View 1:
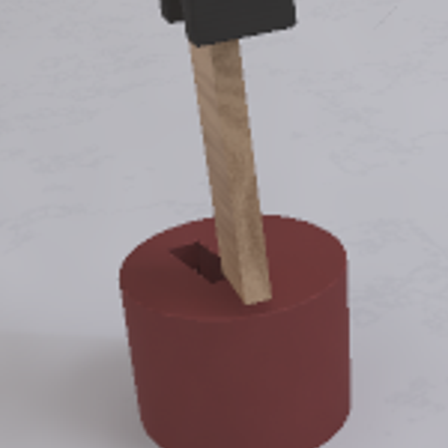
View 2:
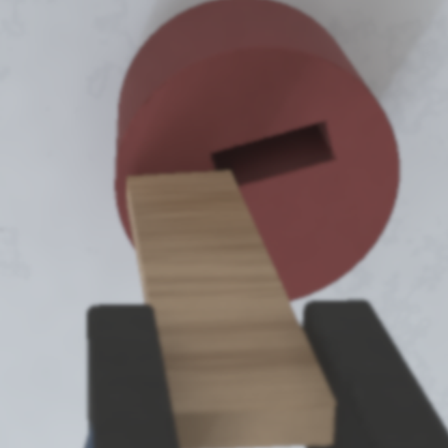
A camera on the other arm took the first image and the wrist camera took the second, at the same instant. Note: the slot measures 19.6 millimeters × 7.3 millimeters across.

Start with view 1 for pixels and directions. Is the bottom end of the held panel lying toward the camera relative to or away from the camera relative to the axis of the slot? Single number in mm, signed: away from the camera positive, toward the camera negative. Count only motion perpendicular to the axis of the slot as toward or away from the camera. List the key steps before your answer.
View 1: tip at (246, 285), slot at (204, 260)
View 2: tip at (178, 187), slot at (272, 156)
Let g be the gap along the axis, d the offset away from view 1's camera, and s the offset to the right in view 1
s ≈ 8.1 mm
In view 1 it looks -5.8 mm out along the axis: 0.89 g + 0.45 d - 0.01 s = -5.8
In view 2 it looks -16.5 mm across the axis (right is positive): 0.85 d - 0.52 s = -16.5
Solving: g = 0.9 mm, d = -14.5 mm
So: -14.5
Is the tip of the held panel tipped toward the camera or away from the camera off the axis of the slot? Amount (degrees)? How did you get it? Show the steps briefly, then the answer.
If it were straight, the held panel would be seen about 62° from end-on
It's seen about 65° from end-on
Its tail end leans 65 - 62 = 3° away from the camera, so its tip points toward the camera
So: Toward, 3 degrees
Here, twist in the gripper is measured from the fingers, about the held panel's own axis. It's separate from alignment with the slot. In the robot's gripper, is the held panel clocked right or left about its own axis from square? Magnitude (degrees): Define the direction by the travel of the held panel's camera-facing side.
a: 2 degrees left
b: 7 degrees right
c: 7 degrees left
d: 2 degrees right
d
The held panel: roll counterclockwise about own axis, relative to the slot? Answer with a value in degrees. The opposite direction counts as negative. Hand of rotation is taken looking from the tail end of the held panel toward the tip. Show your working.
Across its tip, its midline runs from (233, 288) to (258, 282)
Matched to the slot, that would run from (235, 289) to (257, 281)
So it's rolled about 15° clockwise
So: -15
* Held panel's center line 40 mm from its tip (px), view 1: (219, 90)
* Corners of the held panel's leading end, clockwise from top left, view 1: (222, 272), (246, 266), (271, 299), (245, 305)
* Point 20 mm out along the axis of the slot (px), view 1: (194, 174)
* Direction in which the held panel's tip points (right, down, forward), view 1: [0.18, 0.89, 0.42]
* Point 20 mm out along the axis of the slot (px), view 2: (289, 206)
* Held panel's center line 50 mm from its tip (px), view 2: (223, 337)
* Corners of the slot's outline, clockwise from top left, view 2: (210, 153), (325, 120), (335, 159), (221, 191)
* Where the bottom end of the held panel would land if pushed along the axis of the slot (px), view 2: (178, 185)
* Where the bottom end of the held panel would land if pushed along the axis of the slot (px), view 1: (246, 289)
